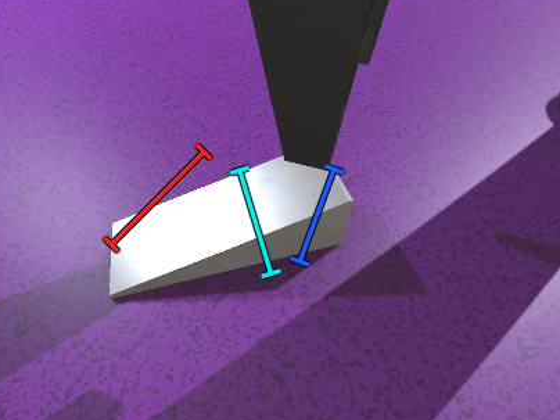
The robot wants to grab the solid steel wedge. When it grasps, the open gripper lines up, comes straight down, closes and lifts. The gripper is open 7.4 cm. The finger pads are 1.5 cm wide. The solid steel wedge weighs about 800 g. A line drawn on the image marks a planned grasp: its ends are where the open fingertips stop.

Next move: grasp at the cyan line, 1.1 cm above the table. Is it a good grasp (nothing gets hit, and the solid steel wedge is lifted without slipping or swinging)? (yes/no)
yes
